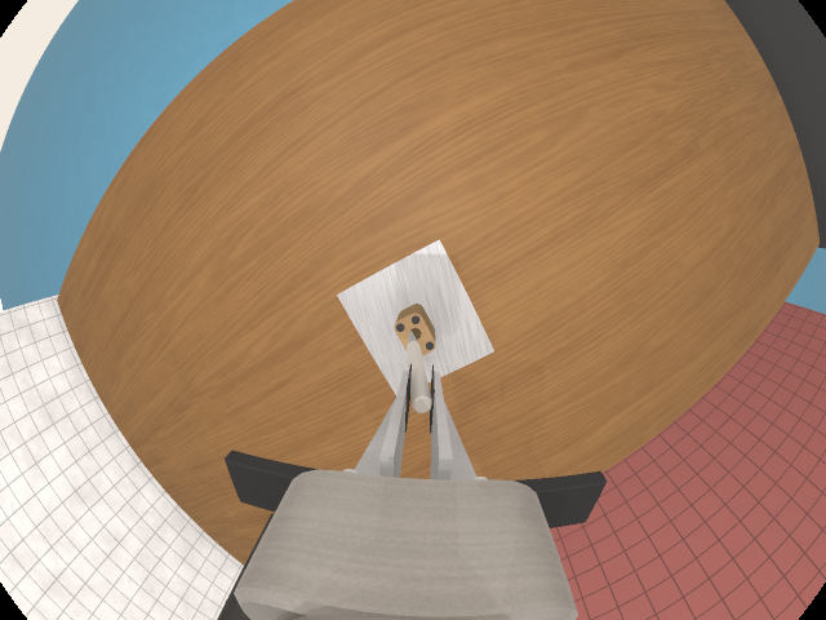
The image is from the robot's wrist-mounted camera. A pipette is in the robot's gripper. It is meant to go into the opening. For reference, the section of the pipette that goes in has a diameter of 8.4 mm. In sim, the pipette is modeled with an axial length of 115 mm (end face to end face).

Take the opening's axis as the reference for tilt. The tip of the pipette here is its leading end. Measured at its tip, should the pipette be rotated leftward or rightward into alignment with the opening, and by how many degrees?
Rightward, 6°

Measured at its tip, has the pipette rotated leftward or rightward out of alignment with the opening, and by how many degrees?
Leftward, 6°

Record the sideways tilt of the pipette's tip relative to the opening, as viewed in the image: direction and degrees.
Left, 6°

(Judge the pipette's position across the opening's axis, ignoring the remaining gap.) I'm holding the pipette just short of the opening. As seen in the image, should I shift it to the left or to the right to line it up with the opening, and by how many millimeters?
To the right, 4.0 mm

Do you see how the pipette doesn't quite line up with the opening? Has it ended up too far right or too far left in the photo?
It's ended up too far left.

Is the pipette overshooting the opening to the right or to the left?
left
